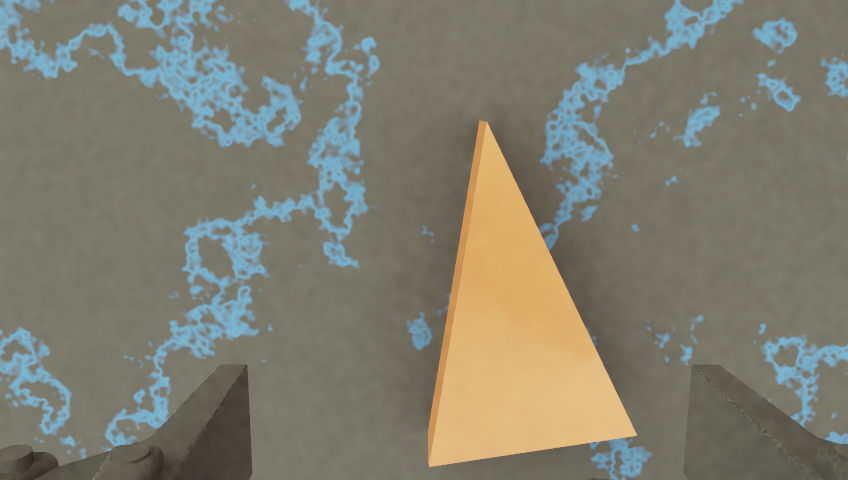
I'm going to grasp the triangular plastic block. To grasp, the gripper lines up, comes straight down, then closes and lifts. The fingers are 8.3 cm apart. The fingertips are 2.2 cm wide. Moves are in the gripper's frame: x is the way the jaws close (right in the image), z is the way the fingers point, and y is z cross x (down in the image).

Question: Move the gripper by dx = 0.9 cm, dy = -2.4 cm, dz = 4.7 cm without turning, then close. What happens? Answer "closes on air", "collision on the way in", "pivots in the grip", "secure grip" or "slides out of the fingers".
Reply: secure grip

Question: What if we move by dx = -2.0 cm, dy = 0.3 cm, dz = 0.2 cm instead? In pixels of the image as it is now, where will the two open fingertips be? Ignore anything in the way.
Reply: [147, 428] and [578, 427]
